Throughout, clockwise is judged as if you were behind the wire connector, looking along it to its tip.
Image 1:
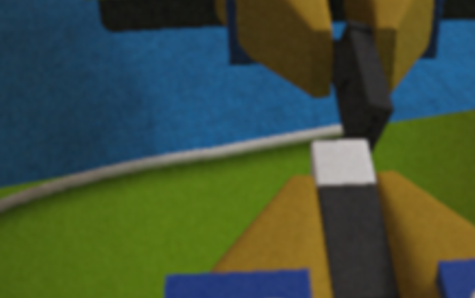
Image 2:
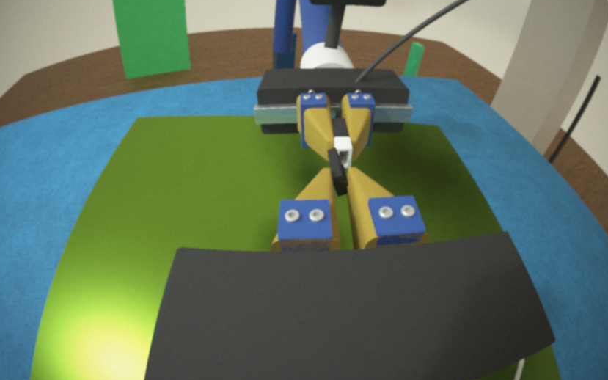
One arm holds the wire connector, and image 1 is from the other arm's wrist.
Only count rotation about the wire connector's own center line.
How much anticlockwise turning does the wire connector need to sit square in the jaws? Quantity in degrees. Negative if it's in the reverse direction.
-20
